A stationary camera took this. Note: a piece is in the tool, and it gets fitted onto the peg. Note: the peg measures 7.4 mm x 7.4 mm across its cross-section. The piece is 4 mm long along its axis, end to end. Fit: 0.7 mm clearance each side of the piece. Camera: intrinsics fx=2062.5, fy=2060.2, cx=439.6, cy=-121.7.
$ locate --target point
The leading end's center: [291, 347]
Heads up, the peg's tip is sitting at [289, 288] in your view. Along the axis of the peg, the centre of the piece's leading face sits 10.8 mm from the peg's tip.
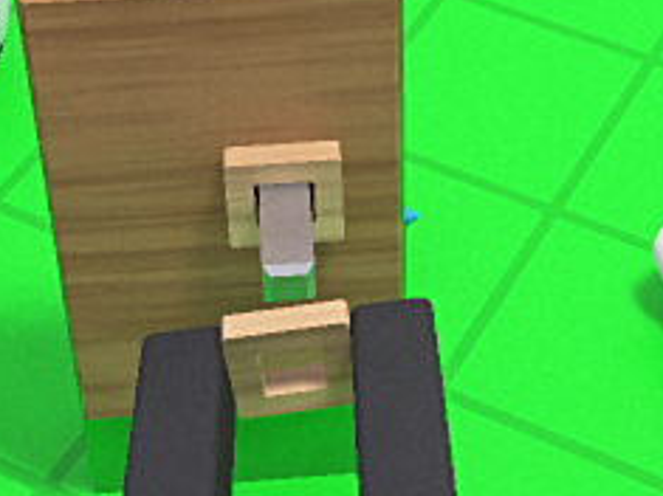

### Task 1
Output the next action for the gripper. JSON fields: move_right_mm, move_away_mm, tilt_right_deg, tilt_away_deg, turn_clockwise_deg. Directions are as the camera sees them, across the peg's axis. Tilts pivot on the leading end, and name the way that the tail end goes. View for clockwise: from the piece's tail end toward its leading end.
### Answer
{"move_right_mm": 0.1, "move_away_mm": 0.2, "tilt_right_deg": 0, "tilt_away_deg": 0, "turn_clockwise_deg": 5}

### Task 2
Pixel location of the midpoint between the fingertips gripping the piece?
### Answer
[292, 353]

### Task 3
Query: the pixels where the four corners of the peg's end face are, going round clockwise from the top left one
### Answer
[270, 277], [306, 274], [308, 298], [272, 301]

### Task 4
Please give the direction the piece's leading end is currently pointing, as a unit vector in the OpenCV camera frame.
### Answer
[-0.10, -0.60, 0.79]

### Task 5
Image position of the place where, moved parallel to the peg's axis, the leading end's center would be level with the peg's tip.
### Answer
[288, 287]

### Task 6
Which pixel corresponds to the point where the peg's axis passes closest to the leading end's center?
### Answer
[292, 347]
